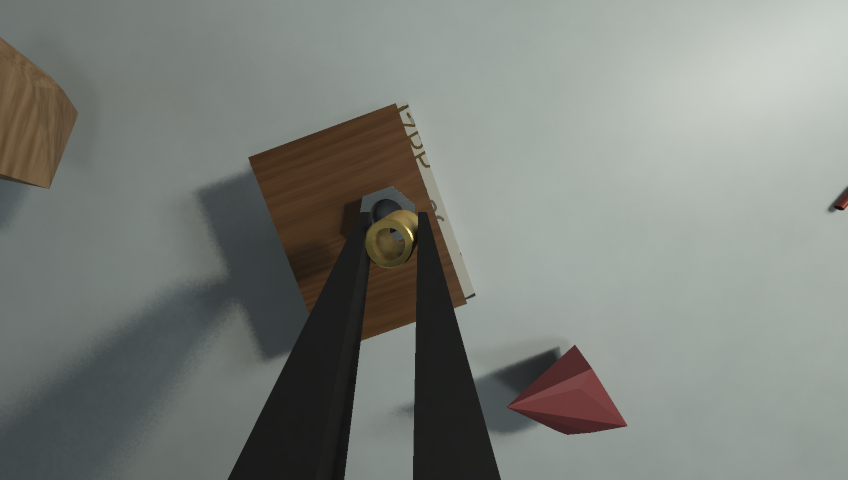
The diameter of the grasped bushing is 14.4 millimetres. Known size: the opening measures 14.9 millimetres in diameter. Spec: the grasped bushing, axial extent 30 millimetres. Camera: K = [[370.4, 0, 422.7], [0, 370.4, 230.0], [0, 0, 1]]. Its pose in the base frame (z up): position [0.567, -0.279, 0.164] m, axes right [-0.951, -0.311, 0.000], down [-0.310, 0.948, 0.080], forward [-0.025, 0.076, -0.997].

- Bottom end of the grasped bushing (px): [402, 229]
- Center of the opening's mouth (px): [386, 216]
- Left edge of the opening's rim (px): [369, 216]
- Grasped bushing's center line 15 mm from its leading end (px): [396, 235]
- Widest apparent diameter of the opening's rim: 35 px
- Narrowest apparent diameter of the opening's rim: 34 px
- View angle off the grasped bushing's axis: 11°
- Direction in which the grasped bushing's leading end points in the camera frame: [0.08, -0.14, 0.99]
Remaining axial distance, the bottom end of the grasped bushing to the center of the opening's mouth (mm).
Can't tell exactly from nearly end-on: probably 19 to 36 mm. A side view would settle it.
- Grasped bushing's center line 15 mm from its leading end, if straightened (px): [400, 232]
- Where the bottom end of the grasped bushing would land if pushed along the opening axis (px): [405, 225]
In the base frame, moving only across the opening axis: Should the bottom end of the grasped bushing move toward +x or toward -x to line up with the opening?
+x
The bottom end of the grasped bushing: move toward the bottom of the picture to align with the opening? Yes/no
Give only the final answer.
No
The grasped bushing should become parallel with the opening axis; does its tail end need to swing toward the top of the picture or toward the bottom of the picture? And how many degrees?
4° up
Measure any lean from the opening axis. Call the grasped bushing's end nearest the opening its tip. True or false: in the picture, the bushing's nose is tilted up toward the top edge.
True
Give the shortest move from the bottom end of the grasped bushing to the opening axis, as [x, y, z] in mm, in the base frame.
[8.9, -1.0, 0.0]
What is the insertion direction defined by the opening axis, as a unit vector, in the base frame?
[0.00, 0.00, -1.00]
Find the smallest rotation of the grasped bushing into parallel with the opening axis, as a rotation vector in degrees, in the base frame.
[5, -3, 0]
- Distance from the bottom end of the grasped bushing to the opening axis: 8.9 mm
